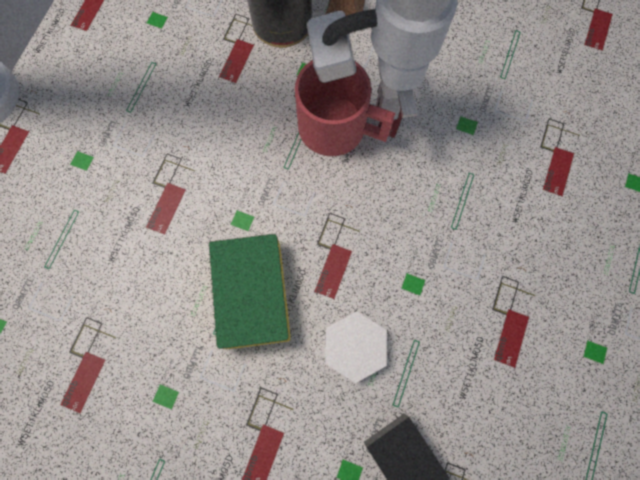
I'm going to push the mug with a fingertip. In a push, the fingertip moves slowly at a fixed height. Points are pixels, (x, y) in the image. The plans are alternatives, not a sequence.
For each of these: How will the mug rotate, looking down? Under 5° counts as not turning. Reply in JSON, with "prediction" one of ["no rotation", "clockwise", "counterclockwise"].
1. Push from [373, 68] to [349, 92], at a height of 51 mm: {"prediction": "no rotation"}
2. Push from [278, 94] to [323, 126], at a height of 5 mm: {"prediction": "counterclockwise"}
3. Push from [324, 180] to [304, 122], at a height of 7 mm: {"prediction": "clockwise"}
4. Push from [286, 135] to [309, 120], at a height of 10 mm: {"prediction": "clockwise"}
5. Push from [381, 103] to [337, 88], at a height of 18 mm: {"prediction": "counterclockwise"}
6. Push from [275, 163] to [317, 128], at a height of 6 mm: {"prediction": "clockwise"}
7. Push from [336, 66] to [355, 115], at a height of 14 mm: {"prediction": "clockwise"}
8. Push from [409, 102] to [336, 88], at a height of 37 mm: {"prediction": "counterclockwise"}
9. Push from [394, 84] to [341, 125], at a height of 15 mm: {"prediction": "clockwise"}
